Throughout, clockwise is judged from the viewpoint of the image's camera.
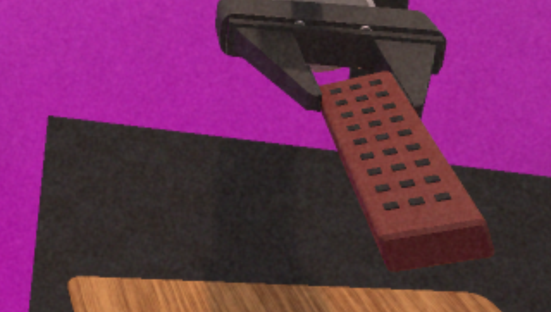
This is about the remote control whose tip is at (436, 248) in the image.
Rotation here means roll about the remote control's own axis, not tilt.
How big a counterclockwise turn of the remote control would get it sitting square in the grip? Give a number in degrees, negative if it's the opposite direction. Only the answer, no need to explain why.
-21.3
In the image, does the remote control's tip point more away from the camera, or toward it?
Toward
